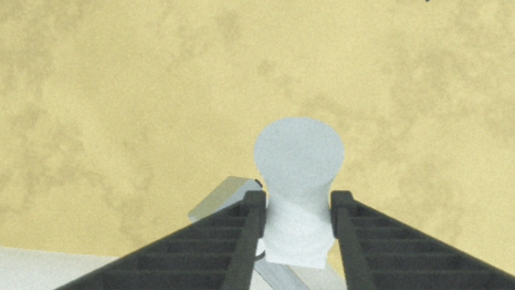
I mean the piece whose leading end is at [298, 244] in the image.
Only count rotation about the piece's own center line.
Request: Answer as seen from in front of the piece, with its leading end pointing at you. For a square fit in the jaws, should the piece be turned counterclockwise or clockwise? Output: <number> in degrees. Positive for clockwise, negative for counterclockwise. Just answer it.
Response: +8
